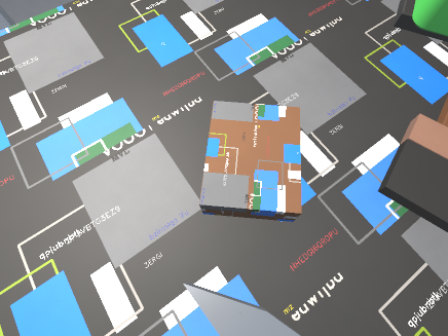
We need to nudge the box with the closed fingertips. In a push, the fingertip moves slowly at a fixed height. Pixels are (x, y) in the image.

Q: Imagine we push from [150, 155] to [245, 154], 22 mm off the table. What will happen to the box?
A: It slides along with almost no turn.

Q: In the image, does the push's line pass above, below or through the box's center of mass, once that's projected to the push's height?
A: Through it

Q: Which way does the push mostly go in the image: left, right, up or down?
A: right
